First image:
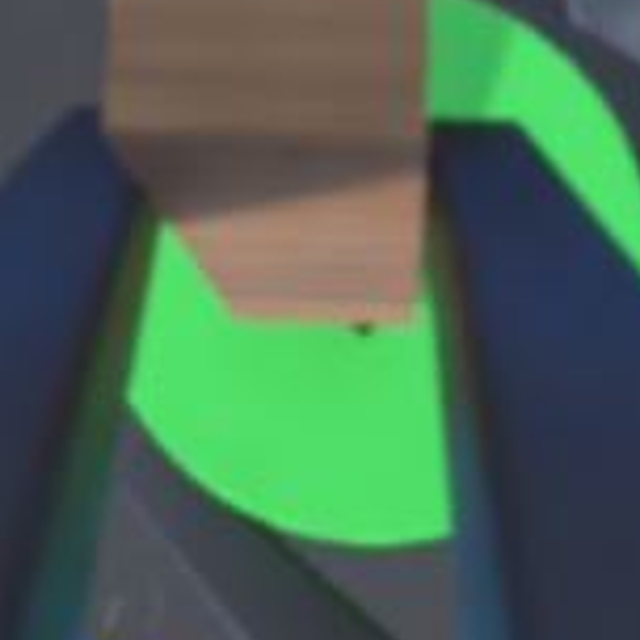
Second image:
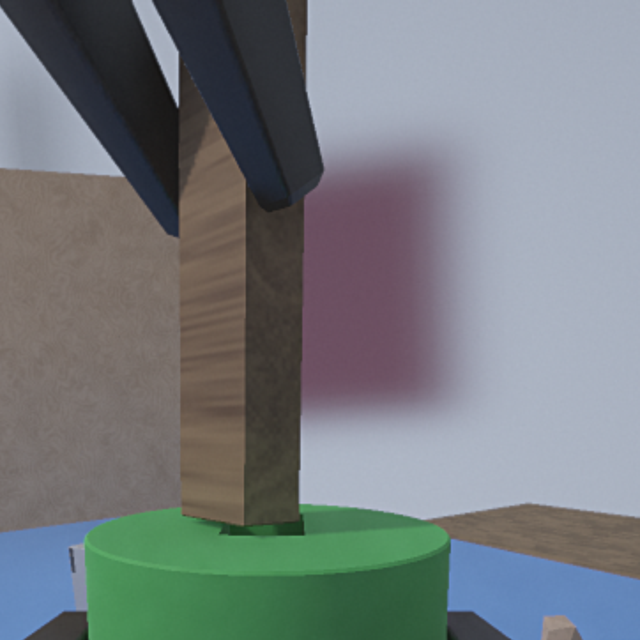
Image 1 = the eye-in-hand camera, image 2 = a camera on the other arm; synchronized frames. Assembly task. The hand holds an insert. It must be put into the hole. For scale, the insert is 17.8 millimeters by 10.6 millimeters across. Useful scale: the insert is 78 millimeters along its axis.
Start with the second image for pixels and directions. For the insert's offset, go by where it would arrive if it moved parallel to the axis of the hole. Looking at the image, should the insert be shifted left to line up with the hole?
No
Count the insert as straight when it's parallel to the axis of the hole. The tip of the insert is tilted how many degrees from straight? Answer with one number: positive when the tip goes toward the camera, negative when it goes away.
+3.2°
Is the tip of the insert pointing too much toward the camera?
Yes
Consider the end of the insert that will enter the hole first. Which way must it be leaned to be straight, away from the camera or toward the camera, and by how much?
Away from the camera, 3.2°
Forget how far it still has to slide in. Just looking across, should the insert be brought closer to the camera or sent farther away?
farther away
